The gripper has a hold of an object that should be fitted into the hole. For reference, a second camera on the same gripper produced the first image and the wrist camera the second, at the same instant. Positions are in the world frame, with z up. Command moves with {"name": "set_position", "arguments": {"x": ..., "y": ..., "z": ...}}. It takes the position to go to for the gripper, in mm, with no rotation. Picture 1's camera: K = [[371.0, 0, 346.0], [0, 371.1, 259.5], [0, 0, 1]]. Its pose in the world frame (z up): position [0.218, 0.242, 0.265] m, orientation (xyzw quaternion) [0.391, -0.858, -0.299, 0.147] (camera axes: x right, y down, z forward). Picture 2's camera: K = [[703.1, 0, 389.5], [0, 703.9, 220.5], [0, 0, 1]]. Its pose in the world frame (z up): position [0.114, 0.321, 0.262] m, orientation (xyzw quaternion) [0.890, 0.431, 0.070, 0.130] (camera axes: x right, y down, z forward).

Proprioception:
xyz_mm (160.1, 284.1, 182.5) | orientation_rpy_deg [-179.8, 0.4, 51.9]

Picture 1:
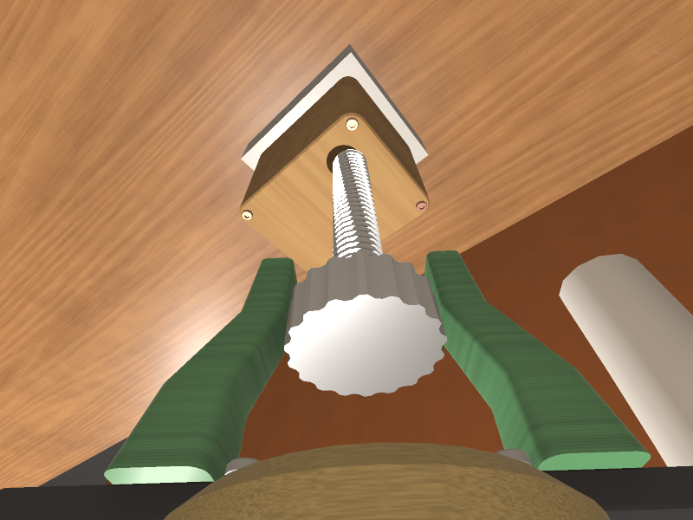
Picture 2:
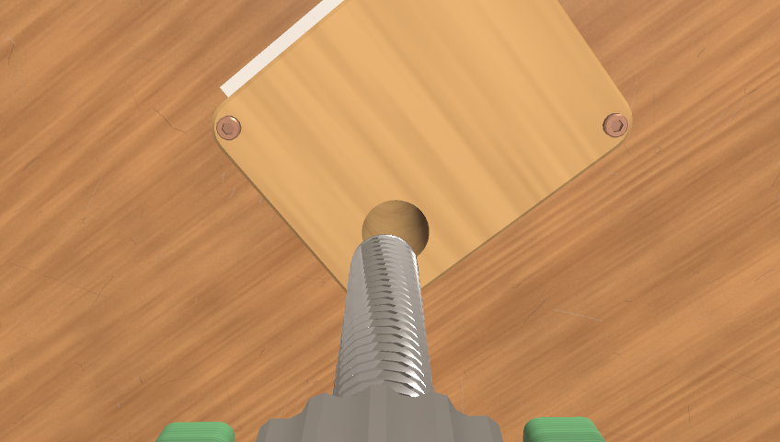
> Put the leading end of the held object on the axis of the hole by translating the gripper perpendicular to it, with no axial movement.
{"name": "set_position", "arguments": {"x": 158.9, "y": 288.7, "z": 182.5}}
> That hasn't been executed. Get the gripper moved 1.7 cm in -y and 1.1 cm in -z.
{"name": "set_position", "arguments": {"x": 160.1, "y": 267.1, "z": 171.5}}
